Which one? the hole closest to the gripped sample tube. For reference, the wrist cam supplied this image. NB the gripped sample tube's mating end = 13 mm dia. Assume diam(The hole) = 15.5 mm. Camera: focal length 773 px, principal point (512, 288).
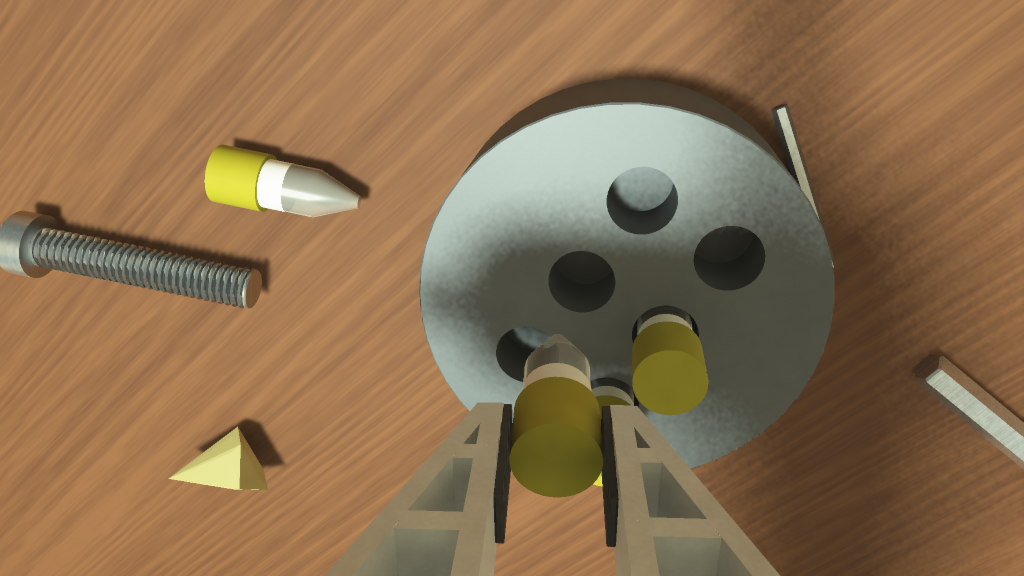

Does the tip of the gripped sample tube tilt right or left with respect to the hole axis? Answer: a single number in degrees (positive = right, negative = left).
-4.6
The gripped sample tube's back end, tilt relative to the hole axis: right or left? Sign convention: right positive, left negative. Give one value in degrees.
4.6
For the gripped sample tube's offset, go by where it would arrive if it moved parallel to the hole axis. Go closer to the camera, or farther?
Closer.
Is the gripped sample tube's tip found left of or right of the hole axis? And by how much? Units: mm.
left, 3.3 mm
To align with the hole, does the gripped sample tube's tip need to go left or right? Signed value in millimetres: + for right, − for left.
3.3
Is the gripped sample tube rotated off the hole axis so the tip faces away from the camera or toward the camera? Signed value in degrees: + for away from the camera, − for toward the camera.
-3.0
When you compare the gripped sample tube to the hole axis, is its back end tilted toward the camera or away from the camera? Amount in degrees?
away, 3.0°
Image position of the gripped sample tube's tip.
(557, 340)
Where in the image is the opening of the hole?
(581, 282)
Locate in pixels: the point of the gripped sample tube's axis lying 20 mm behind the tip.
(556, 394)
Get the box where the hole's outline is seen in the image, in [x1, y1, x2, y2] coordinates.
[548, 250, 615, 312]
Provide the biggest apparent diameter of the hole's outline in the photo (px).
67 px
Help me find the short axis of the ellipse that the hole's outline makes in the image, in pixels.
61 px
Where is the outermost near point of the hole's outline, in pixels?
(586, 251)
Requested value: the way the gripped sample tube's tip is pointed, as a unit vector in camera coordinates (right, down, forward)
[0.06, -0.45, 0.89]
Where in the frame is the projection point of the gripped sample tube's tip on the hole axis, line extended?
(576, 319)
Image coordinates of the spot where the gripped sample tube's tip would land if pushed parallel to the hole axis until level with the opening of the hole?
(564, 301)
